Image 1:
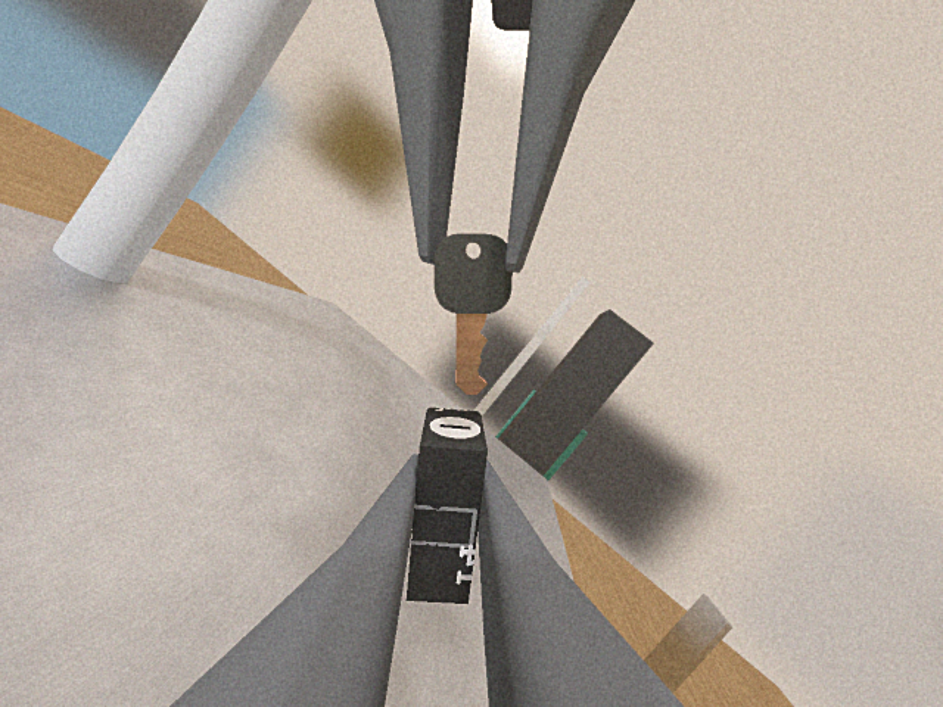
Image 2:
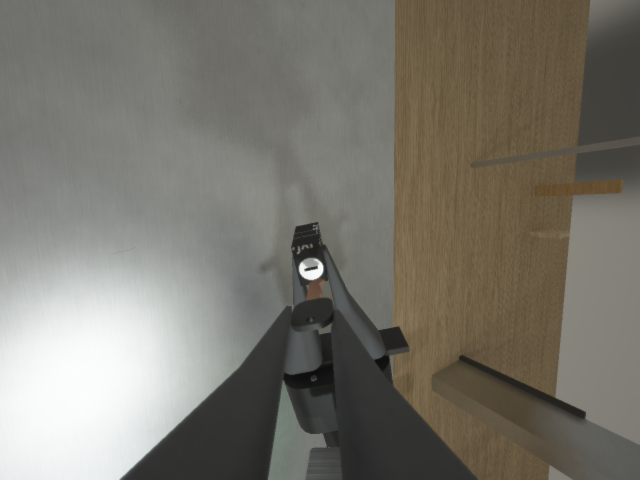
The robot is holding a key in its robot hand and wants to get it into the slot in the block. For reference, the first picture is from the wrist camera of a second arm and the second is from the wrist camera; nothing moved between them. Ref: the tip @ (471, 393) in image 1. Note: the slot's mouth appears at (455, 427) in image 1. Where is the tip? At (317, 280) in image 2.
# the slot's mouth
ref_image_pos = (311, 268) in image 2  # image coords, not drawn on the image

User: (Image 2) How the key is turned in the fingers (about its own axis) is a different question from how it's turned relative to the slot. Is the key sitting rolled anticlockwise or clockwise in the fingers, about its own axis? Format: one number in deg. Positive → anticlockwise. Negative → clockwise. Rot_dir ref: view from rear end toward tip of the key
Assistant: 20

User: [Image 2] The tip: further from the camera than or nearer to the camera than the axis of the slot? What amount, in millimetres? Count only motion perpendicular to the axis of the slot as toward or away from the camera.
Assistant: 2.0 mm further

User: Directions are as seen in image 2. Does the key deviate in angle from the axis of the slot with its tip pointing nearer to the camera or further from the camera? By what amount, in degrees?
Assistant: 1 deg nearer

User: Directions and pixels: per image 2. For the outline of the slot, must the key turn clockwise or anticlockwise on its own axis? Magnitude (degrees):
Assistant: 3 deg clockwise

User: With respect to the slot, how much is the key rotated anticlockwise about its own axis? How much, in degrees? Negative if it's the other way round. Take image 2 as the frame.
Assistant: 3

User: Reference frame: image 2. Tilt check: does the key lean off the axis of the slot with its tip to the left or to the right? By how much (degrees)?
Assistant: 5 deg right

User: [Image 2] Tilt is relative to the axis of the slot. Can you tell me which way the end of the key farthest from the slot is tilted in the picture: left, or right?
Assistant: Left
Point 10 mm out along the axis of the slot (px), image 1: (458, 394)
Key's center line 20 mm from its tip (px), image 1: (472, 321)
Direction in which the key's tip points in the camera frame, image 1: [-0.01, 0.98, 0.22]
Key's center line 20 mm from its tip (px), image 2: (314, 299)
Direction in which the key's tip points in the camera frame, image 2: [0.07, -0.34, 0.94]
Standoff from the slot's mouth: 11.4 mm
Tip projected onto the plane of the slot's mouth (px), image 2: (317, 271)
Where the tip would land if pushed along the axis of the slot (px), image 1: (467, 432)

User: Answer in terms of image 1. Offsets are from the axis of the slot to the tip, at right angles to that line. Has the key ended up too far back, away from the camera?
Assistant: No

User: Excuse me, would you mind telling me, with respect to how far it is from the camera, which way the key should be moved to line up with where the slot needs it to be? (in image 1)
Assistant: Farther from the camera
